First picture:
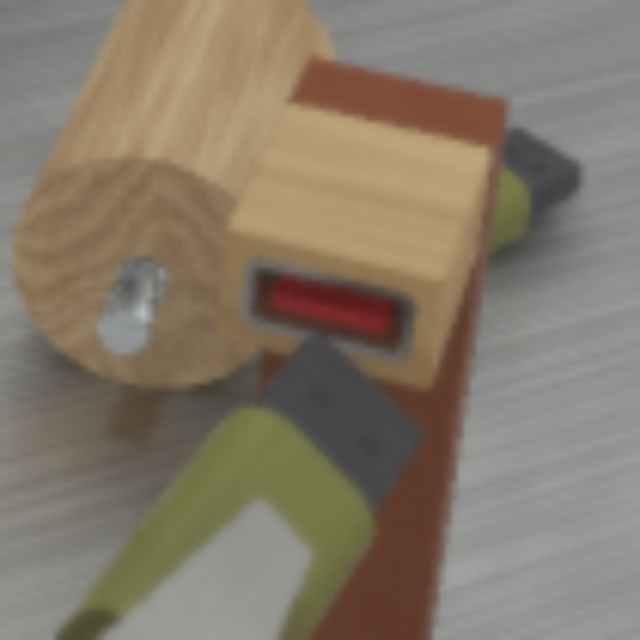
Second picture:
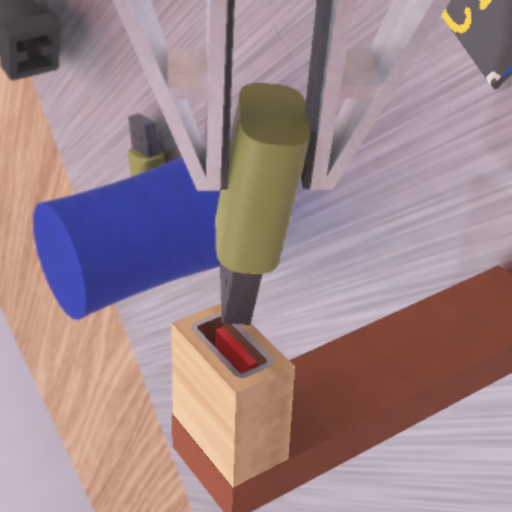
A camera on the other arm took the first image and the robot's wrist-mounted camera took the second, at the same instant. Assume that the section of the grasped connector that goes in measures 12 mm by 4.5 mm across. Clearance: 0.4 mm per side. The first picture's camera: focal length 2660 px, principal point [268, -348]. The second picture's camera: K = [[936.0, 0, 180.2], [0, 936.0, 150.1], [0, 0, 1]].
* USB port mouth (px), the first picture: [327, 309]
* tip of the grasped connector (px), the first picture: [359, 393]
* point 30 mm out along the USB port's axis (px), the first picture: [223, 555]
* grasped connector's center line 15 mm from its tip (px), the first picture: [275, 508]
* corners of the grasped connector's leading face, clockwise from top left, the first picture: [289, 354], [320, 326], [429, 434], [397, 460]
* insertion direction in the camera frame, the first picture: [0.27, -0.37, 0.89]
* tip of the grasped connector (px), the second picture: [234, 295]
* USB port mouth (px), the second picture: [231, 343]
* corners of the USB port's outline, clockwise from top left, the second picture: [195, 326], [222, 315], [269, 361], [240, 374]
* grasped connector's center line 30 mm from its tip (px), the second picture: [266, 148]
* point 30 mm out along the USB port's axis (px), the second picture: [235, 179]
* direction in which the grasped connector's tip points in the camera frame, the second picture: [-0.11, 0.78, 0.62]
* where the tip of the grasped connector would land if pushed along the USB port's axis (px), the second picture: [233, 321]
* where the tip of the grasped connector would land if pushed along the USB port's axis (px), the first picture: [373, 355]
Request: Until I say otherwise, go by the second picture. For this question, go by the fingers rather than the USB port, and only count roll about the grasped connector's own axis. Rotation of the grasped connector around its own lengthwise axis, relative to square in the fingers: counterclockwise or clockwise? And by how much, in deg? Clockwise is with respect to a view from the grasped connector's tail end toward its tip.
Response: clockwise, 1°
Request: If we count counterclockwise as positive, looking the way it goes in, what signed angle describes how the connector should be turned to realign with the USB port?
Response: 31°
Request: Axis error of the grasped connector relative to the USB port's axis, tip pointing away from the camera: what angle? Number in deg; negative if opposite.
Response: +8
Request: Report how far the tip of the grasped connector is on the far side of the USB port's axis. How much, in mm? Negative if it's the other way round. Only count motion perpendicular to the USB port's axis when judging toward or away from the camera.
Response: +5
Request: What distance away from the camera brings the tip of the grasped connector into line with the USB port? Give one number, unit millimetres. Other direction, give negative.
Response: -5
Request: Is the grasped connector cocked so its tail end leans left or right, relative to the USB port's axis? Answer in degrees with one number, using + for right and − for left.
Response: +7
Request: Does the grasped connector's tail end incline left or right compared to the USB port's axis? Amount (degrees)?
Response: right, 7°
